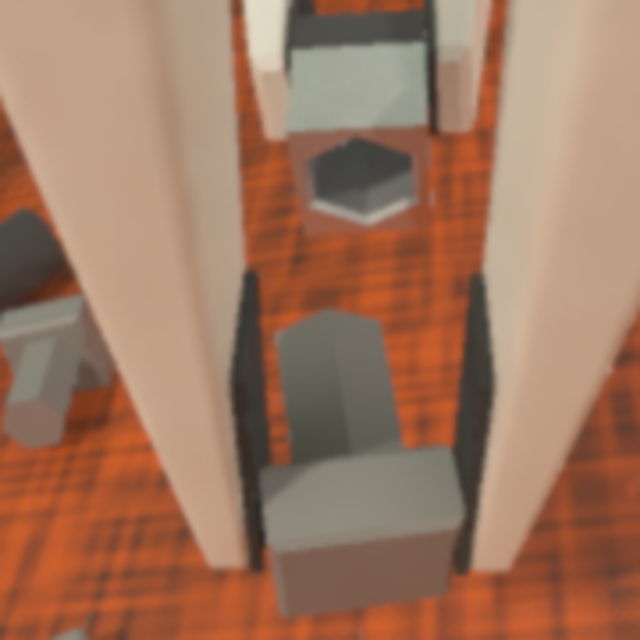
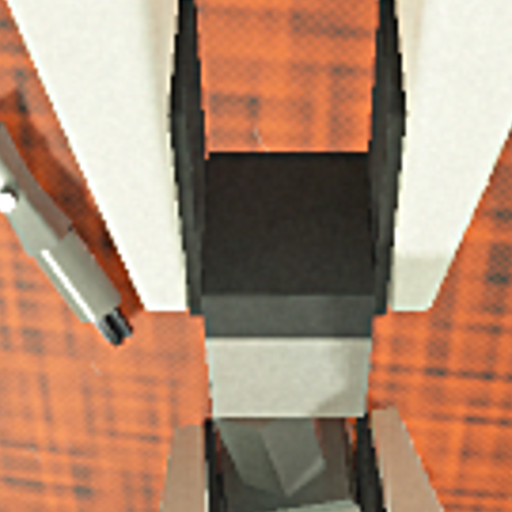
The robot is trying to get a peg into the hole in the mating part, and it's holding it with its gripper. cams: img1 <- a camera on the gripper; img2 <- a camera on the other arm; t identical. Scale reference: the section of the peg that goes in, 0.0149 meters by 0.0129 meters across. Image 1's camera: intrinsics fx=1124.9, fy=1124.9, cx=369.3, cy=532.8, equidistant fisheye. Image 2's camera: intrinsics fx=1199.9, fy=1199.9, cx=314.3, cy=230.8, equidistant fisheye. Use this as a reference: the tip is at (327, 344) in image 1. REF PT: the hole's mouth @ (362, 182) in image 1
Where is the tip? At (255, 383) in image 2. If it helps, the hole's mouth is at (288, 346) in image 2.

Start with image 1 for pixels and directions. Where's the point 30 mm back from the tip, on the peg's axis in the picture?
(364, 561)
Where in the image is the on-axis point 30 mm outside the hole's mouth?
(358, 371)
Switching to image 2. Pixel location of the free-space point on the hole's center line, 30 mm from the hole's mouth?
(289, 464)
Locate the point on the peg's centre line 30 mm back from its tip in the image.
(291, 477)
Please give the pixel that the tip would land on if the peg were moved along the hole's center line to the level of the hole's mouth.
(250, 296)
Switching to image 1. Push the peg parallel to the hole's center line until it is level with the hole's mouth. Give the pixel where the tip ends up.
(332, 222)
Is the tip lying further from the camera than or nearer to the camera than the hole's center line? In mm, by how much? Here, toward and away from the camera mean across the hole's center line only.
further, 8.0 mm
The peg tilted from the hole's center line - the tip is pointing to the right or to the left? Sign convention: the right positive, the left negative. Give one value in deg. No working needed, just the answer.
-10
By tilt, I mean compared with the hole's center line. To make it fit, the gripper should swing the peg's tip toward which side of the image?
Right
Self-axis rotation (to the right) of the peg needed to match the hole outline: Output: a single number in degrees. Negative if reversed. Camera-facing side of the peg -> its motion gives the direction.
-5
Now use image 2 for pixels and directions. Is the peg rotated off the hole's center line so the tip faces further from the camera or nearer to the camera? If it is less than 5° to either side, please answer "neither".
neither
